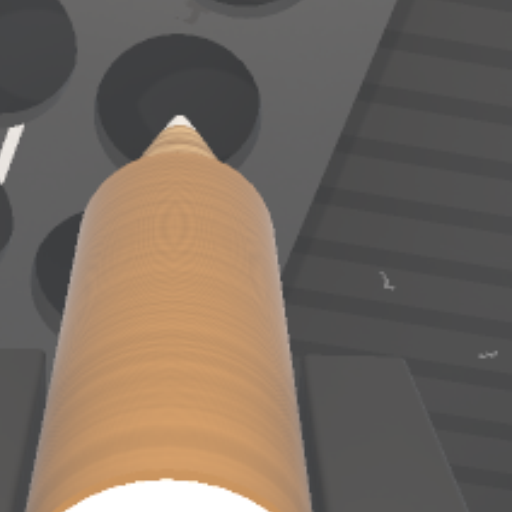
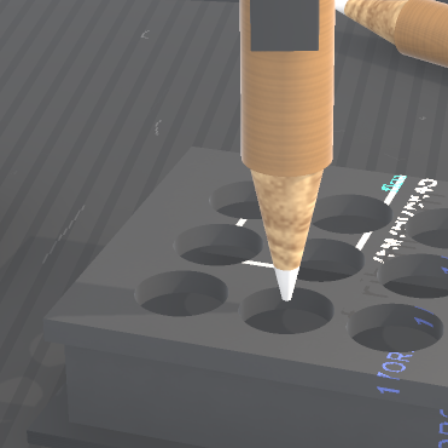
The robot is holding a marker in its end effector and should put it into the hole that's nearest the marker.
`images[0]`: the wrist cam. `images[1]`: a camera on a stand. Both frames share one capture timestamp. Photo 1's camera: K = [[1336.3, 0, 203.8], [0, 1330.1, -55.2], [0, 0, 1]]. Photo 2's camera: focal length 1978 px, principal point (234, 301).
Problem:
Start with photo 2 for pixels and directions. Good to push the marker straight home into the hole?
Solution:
Yes. It's lined up and straight, so push it straight in.
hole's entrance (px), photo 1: (177, 114)
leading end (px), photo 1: (180, 122)
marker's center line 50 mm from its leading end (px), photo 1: (174, 344)
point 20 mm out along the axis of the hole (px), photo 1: (175, 181)
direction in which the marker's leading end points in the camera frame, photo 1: [-0.01, -0.22, 0.98]
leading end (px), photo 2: (286, 298)
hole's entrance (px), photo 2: (286, 310)
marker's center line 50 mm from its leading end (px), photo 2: (287, 71)
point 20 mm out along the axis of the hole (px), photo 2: (286, 223)
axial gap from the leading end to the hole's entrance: 3 mm
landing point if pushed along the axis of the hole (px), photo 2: (286, 310)
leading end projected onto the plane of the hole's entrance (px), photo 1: (180, 114)
